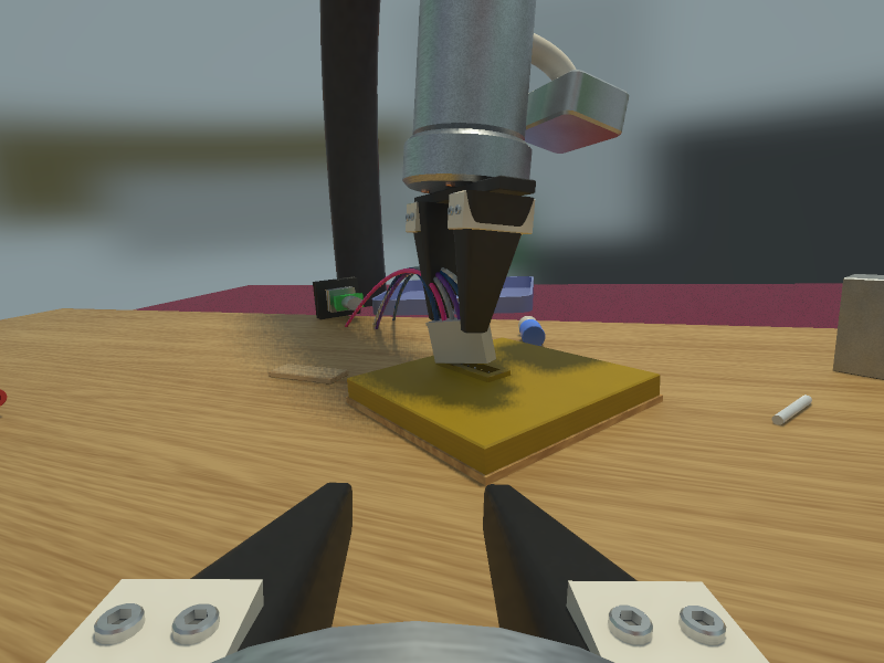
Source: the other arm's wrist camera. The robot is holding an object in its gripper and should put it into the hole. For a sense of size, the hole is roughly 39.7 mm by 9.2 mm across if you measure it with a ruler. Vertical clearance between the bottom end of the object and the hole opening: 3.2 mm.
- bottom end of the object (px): (464, 361)
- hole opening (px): (471, 364)
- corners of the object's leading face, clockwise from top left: (435, 363), (444, 358), (496, 359), (487, 364)
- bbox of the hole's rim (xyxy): [444, 355, 500, 373]
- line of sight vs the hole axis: 73 degrees
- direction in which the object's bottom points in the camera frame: [0.20, 0.97, 0.15]
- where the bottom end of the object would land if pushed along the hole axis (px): (465, 366)
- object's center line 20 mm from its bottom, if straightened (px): (463, 327)
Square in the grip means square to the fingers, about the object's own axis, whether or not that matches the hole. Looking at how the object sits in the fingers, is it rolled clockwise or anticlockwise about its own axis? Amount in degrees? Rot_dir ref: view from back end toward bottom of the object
anticlockwise, 24 degrees
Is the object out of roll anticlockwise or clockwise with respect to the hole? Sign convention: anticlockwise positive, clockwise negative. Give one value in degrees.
11
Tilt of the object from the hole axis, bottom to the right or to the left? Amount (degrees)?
right, 8 degrees
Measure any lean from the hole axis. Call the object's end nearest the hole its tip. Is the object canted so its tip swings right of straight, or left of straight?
Right
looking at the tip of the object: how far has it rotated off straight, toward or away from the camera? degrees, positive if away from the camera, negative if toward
-3°
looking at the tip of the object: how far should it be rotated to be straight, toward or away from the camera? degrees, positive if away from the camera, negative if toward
+3°
